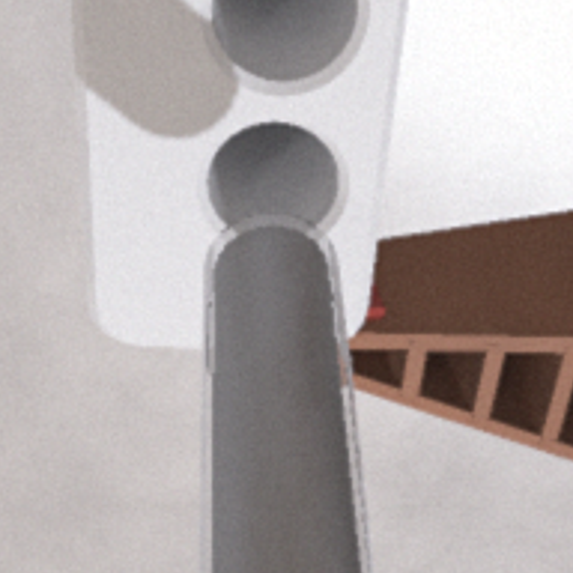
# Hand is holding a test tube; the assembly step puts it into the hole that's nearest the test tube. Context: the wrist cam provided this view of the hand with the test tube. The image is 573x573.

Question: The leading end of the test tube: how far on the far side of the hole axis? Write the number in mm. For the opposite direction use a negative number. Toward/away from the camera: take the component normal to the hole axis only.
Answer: -4.6
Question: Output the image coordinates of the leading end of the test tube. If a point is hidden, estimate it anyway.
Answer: x=270, y=267
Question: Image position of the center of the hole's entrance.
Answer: x=273, y=188
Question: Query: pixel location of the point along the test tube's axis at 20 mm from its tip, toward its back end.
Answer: x=276, y=381
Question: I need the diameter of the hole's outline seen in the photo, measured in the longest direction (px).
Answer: 133
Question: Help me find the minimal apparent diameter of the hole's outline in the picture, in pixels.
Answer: 120
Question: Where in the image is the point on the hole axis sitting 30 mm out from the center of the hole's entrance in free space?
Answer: x=281, y=331
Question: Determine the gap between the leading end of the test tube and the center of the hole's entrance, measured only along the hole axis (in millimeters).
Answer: 24.5
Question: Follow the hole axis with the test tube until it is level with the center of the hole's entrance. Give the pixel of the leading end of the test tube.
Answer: x=264, y=155
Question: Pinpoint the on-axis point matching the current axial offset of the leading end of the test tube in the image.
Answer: x=280, y=302
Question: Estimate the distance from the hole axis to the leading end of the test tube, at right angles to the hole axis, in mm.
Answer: 4.7
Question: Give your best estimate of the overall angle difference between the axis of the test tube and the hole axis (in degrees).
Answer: 0
